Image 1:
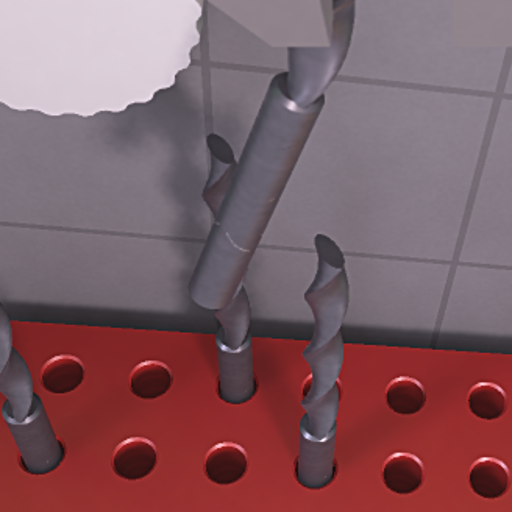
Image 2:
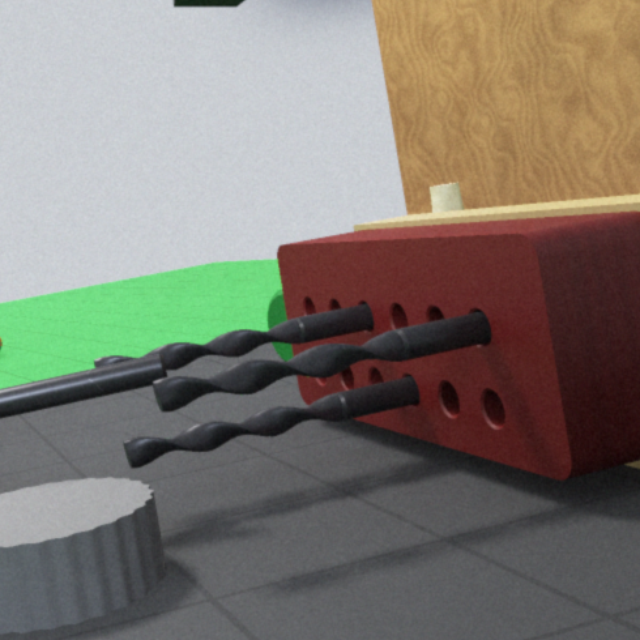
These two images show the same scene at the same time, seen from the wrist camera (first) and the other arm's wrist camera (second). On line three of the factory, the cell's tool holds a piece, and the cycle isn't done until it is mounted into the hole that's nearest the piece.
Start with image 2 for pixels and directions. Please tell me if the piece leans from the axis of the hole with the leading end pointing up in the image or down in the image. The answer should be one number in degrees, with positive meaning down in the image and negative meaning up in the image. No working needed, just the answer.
-0.6

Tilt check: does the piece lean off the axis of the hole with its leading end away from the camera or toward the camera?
toward

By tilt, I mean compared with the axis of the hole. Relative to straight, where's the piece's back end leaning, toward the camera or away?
It's leaning away from the camera.
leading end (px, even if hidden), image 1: [210, 292]
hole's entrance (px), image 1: [226, 463]
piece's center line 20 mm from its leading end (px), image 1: [262, 173]
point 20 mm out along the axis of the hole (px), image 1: [219, 395]
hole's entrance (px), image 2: [398, 320]
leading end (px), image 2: [165, 367]
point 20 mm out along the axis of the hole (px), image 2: [294, 341]
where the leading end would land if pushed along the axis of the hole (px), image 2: [397, 319]
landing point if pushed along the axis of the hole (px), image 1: [227, 464]
